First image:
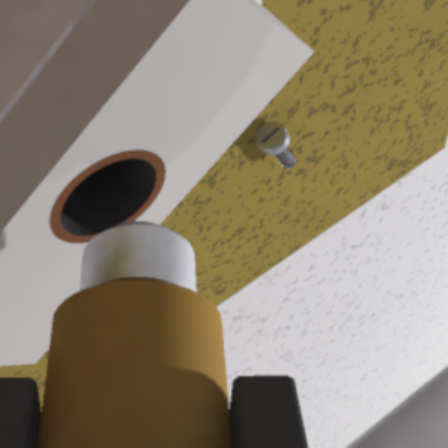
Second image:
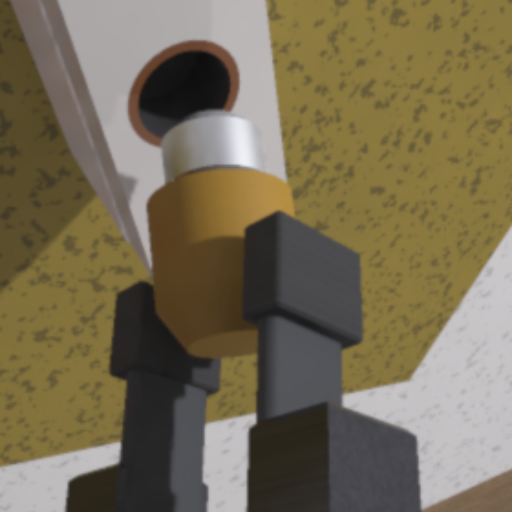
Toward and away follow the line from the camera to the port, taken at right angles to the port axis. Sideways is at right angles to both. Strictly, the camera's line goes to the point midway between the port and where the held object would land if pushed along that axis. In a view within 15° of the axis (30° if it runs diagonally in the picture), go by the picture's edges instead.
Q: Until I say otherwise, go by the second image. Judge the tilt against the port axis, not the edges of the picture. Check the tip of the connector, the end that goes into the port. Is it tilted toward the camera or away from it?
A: Toward the camera

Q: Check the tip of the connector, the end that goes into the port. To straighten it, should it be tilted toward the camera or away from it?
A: Away from it

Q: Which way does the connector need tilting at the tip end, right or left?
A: Left
